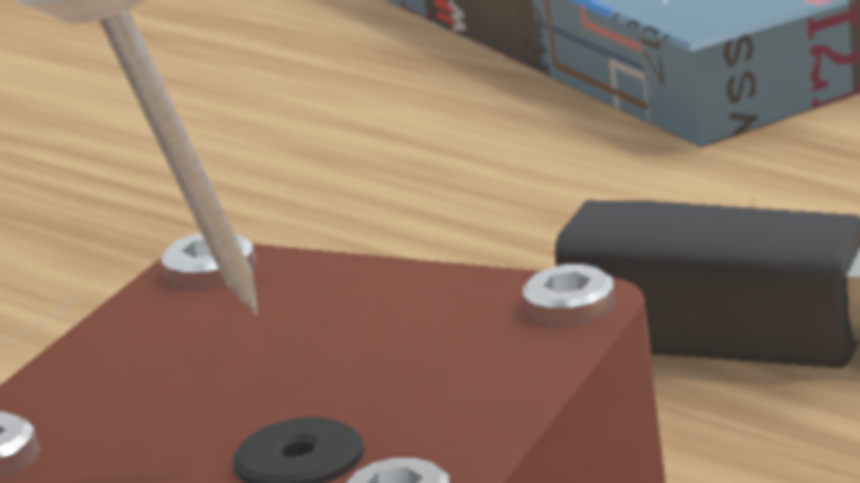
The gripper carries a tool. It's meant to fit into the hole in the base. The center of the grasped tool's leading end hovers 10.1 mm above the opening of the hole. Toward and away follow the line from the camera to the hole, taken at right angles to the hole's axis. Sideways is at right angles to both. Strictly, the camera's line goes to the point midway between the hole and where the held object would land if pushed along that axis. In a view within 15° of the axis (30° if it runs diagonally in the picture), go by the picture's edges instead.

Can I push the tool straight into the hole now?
Not yet. Swing the tool's tail end 11° right and 5° to the near side, pivoting on its tip. Shift the tool 0.05 cm right. Then push it straight in.
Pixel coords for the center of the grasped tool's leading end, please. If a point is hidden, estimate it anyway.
(256, 313)
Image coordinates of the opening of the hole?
(296, 445)
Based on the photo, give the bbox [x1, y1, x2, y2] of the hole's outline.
[279, 436, 314, 453]
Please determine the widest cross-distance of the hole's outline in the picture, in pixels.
35 px
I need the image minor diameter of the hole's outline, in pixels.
16 px
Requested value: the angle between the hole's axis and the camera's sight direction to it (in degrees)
61°
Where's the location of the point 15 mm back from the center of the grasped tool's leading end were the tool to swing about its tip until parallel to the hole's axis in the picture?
(202, 95)
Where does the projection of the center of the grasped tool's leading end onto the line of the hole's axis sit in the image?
(264, 313)
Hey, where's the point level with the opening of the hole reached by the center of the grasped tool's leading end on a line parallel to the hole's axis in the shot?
(288, 445)
